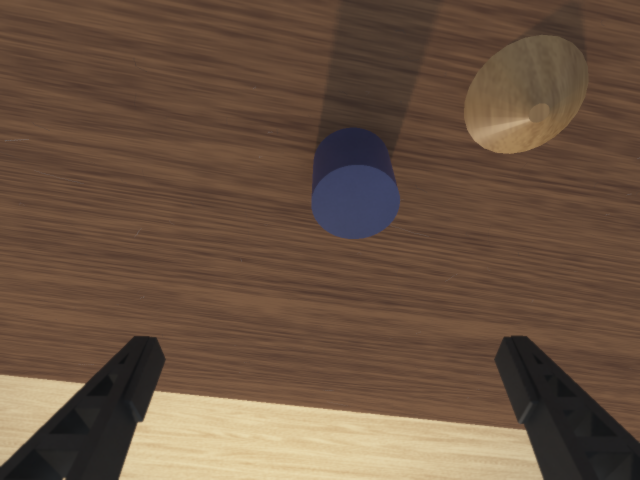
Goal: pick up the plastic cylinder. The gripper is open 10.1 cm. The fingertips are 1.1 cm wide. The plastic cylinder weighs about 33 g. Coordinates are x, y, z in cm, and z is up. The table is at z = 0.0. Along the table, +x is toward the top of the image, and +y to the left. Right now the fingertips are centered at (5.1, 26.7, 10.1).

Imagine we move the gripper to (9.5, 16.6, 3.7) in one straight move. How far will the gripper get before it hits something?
All the way

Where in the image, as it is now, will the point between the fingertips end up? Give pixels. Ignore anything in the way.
(613, 124)

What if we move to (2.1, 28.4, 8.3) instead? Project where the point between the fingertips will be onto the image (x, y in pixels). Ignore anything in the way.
(281, 357)
